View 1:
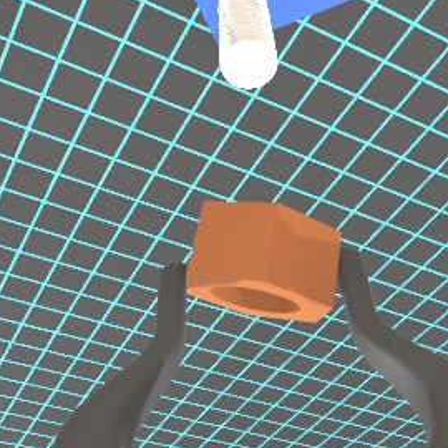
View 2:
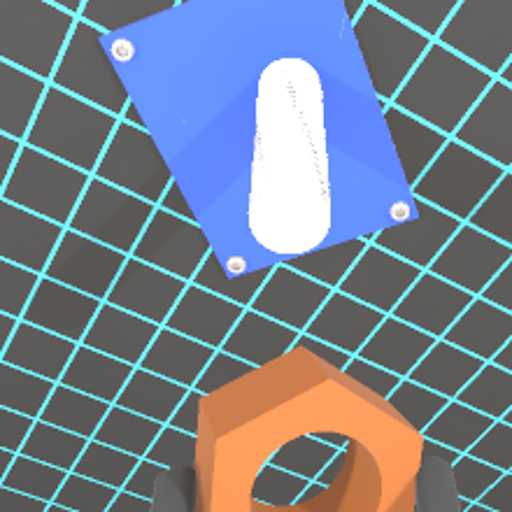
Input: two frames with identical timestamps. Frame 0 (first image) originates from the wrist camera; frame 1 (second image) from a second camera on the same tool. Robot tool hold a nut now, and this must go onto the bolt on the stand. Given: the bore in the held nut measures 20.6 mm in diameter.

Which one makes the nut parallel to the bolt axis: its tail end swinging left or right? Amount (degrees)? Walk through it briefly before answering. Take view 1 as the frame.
Leading end at (267, 228)
10 mm back along its center line: (260, 269)
If it were straight, that would be at (271, 261)
The difference has a component of 11.9 px left
At about 4.36 px/mm, that's 11.9 / 4.36 = 2.7 mm
Its tail end leans asin(2.7 / 10) = 16° that way, so its leading end points right
=> 16° right
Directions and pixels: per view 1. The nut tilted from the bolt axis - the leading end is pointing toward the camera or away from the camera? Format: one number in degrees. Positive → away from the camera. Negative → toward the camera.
-22
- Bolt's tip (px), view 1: (249, 66)
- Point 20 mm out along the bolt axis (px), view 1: (253, 101)
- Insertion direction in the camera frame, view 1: [-0.04, -0.57, 0.82]
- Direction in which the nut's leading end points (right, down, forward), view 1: [0.19, -0.83, 0.52]
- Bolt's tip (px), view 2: (289, 222)
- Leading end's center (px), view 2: (289, 449)
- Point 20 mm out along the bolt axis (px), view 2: (289, 271)
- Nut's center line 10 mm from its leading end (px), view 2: (305, 475)
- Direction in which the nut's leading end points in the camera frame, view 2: [-0.26, -0.22, 0.94]
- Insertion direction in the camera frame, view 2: [-0.01, -0.59, 0.81]
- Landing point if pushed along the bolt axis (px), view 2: (289, 222)
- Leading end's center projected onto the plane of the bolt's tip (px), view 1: (249, 66)
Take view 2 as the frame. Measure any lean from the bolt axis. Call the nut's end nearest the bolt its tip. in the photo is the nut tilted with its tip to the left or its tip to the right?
left
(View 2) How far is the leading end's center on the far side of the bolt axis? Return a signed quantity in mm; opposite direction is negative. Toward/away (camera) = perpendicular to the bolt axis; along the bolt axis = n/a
+0.1
